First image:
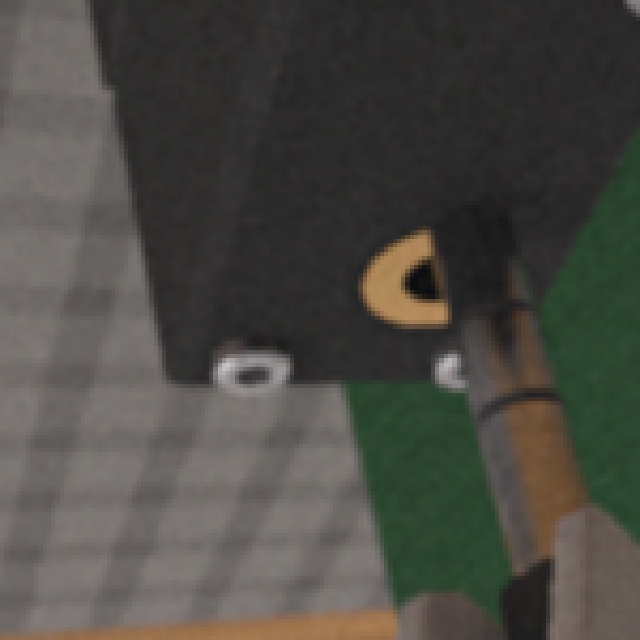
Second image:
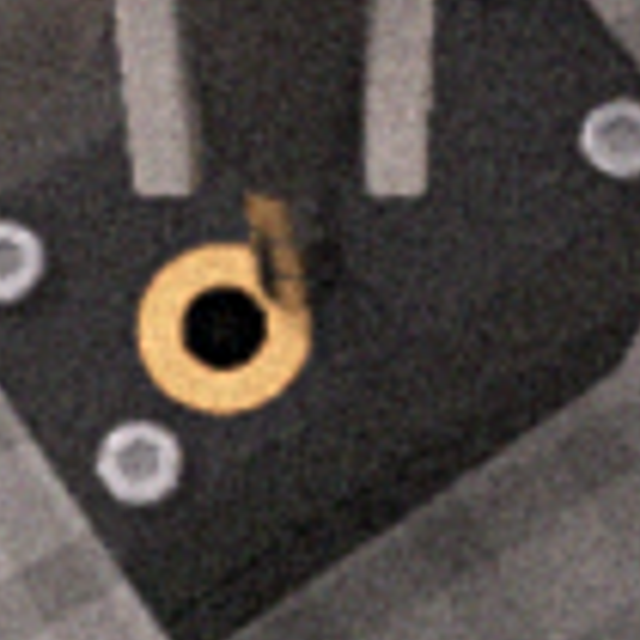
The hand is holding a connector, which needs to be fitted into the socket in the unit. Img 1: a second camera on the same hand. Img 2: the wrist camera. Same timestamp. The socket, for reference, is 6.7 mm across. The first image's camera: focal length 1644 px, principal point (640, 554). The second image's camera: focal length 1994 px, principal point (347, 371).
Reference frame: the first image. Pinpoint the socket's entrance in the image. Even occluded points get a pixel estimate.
(444, 277)

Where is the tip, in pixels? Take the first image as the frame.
(467, 224)

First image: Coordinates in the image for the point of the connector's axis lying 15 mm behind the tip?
(515, 395)

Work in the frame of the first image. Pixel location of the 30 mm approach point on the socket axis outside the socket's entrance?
(540, 627)

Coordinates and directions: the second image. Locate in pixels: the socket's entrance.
(224, 327)

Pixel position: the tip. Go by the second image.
(297, 274)

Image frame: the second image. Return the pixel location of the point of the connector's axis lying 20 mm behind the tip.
(290, 182)

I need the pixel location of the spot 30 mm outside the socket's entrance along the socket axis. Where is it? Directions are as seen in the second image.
(192, 196)

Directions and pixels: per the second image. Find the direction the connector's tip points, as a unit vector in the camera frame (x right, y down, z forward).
[0.00, 0.25, 0.97]

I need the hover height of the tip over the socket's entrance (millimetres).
0.2 mm

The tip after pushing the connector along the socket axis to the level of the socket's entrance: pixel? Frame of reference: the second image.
(297, 275)

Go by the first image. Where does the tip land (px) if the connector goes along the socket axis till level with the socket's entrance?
(466, 222)

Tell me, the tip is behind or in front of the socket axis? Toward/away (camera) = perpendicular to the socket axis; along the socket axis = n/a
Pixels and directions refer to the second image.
behind

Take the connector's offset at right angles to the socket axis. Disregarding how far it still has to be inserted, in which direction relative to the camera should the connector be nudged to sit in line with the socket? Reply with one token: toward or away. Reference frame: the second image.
toward

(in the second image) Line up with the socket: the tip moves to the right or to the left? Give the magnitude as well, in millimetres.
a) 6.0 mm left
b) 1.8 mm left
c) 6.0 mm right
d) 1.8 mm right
a

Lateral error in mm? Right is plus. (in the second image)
6.0 mm
